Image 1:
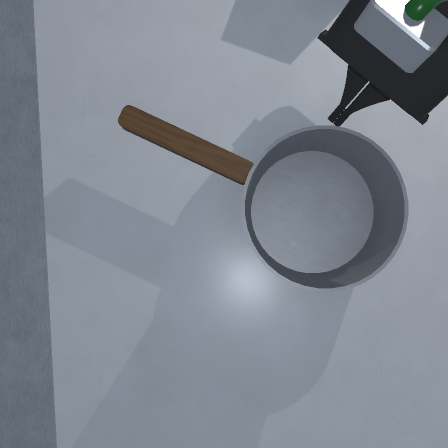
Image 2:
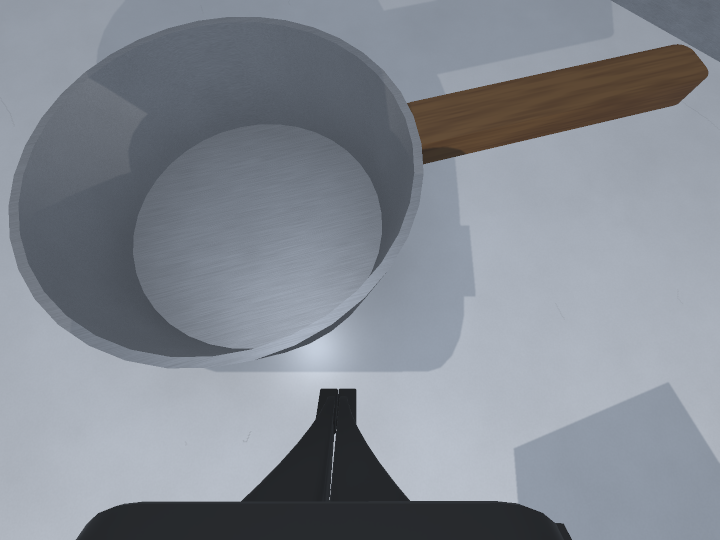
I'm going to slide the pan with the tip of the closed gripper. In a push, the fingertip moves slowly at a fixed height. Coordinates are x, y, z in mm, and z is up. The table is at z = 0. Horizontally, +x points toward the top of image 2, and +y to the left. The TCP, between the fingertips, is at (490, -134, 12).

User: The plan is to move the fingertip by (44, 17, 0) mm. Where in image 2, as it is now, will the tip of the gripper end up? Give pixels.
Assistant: (304, 294)

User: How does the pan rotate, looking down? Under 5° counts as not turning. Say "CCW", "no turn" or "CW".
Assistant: no turn

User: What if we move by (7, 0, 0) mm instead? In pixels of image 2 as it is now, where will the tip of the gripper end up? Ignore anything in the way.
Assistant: (338, 377)

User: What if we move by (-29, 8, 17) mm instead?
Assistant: (312, 481)
